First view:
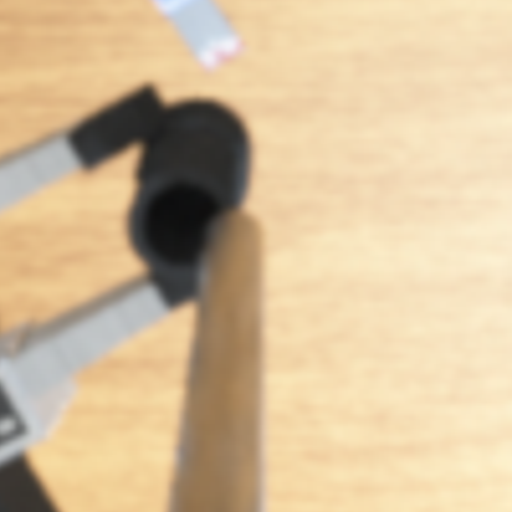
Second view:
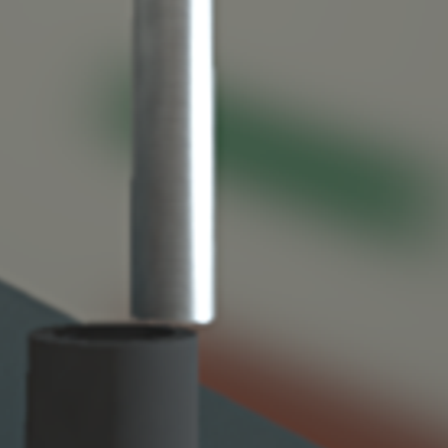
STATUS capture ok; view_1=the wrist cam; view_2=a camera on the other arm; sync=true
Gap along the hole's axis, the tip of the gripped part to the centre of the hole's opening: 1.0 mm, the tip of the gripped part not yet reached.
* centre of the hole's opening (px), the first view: (183, 224)
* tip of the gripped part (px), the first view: (236, 241)
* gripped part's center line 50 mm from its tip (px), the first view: (228, 350)
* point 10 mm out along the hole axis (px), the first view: (179, 242)
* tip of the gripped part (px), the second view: (171, 316)
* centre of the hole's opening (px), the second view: (113, 332)
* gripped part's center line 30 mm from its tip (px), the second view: (171, 65)
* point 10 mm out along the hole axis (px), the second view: (114, 240)
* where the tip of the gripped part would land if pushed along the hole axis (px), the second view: (171, 325)
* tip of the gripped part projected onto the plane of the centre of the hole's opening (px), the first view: (236, 239)
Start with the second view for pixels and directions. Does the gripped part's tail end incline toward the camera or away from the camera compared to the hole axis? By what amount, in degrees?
0°
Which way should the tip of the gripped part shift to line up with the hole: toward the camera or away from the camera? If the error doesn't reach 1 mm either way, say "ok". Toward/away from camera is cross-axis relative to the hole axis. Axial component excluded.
toward
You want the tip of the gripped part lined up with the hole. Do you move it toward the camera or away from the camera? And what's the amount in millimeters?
toward, 6.2 mm
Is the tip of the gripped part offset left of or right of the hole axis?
right
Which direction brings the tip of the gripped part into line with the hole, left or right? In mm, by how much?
left, 6.8 mm
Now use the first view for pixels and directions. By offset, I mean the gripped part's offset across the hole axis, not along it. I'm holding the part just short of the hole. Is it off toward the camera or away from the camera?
It's off away from the camera.
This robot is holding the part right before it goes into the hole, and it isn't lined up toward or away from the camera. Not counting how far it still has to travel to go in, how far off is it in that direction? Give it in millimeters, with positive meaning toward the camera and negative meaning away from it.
-1.1 mm
